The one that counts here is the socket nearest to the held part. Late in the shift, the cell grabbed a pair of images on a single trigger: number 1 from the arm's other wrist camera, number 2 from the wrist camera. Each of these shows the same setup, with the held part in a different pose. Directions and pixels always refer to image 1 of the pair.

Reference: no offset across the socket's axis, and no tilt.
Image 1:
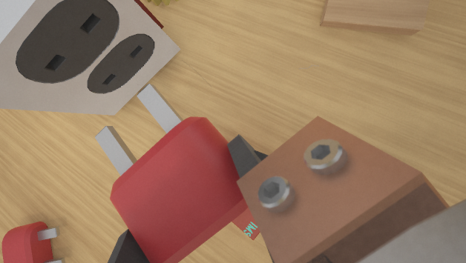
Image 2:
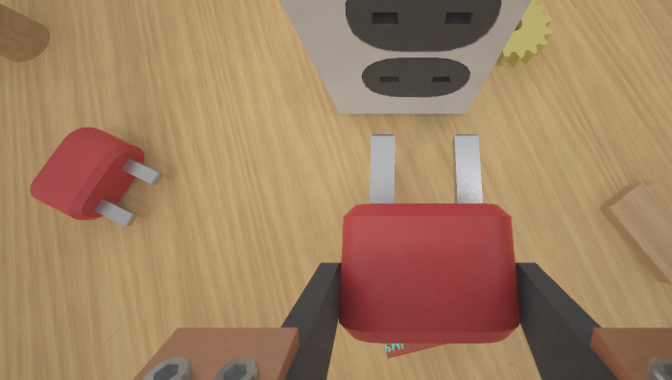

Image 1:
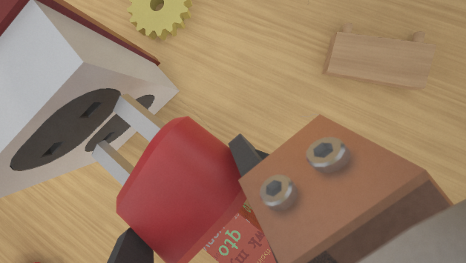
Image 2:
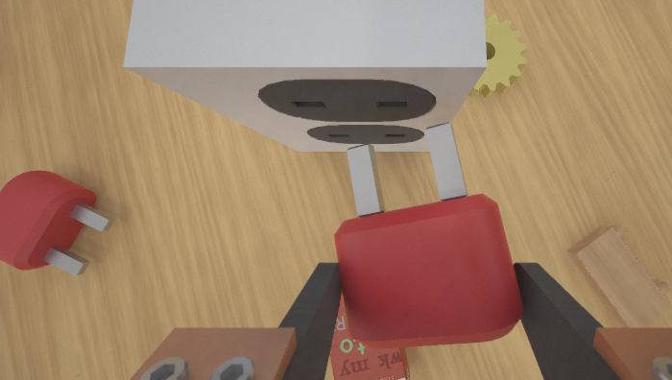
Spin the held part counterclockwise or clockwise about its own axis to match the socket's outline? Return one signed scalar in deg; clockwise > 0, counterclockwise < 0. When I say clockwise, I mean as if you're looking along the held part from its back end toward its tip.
18
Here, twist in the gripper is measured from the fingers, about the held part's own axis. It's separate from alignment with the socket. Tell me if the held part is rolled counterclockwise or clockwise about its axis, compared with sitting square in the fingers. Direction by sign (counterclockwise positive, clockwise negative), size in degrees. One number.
18
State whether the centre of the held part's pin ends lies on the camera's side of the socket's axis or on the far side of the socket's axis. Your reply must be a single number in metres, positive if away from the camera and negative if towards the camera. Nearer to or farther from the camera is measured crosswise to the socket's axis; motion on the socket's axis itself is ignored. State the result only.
-0.0062
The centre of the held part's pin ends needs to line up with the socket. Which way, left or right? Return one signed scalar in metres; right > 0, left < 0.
-0.0108
